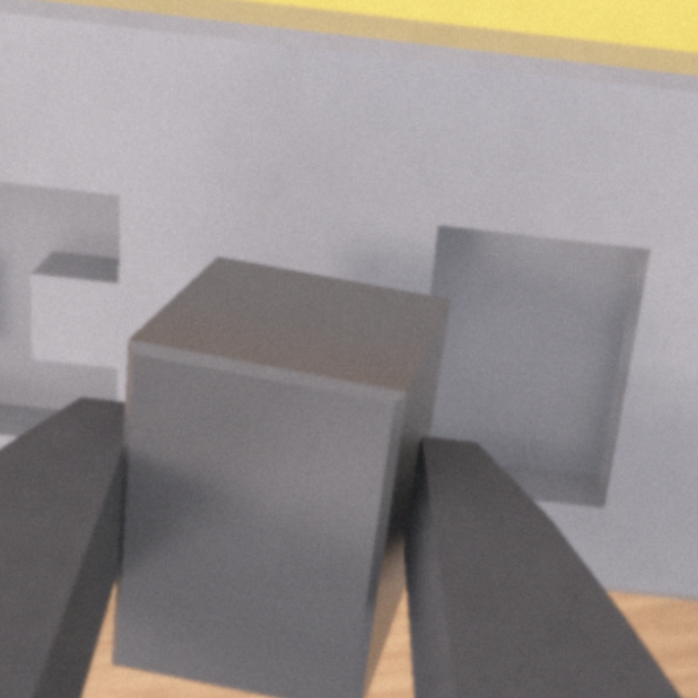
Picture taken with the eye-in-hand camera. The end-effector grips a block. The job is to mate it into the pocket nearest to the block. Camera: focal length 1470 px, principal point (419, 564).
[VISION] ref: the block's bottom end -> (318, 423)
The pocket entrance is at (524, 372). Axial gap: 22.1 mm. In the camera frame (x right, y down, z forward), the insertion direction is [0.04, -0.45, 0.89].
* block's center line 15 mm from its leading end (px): (282, 482)
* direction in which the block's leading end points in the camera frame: [0.15, -0.44, 0.89]
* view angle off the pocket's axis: 20 degrees
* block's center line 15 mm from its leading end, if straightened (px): (301, 484)
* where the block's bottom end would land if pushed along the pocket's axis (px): (338, 351)

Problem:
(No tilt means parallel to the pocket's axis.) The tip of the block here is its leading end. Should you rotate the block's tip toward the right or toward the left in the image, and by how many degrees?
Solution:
Toward the left, 6°

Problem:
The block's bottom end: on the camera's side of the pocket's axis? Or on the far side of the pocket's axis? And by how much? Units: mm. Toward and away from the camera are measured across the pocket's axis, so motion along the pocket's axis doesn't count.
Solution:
0 mm

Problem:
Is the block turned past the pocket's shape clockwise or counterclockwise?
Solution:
clockwise

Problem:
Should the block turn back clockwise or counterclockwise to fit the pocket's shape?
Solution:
counterclockwise
